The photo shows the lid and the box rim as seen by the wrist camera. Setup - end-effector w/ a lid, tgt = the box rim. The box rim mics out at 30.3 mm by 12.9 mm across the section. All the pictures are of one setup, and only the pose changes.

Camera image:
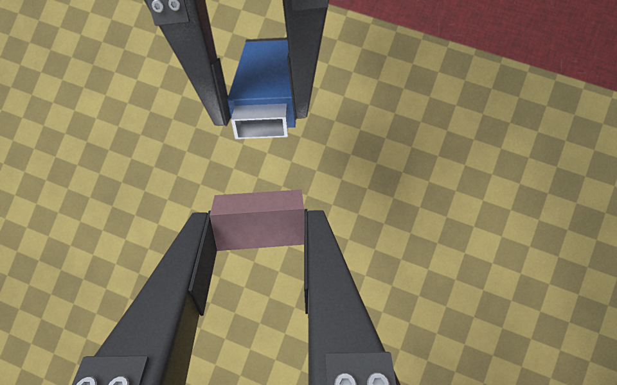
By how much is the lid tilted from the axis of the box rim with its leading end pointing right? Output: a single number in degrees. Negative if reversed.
-2

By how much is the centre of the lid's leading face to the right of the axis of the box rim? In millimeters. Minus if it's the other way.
5.9

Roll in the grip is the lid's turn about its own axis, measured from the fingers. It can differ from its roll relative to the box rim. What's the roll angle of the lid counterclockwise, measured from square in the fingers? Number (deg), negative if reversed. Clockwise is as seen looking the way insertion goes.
0

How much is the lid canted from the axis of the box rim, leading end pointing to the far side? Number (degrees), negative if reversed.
11

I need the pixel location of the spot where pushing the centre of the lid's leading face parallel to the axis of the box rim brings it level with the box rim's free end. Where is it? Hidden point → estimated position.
(272, 118)

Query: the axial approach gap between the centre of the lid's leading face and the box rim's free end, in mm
70.9

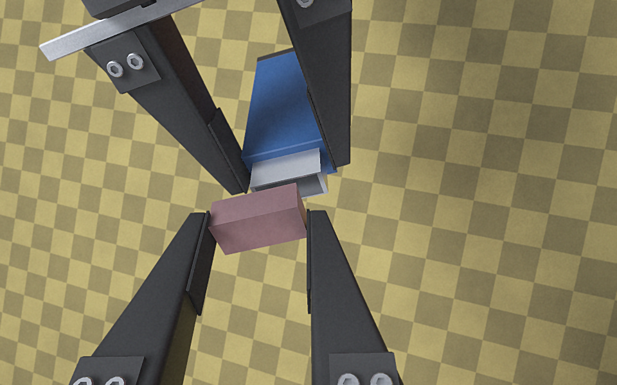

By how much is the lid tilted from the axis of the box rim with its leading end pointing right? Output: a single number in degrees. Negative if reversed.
-3

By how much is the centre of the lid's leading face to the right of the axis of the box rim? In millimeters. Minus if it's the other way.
-11.4

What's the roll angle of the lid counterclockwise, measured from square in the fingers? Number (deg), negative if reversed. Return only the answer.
12

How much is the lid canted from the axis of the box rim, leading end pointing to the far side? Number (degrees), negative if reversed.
5

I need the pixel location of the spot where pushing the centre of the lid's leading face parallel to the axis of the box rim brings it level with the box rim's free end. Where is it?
(261, 196)

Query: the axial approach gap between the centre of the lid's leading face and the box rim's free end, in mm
6.1
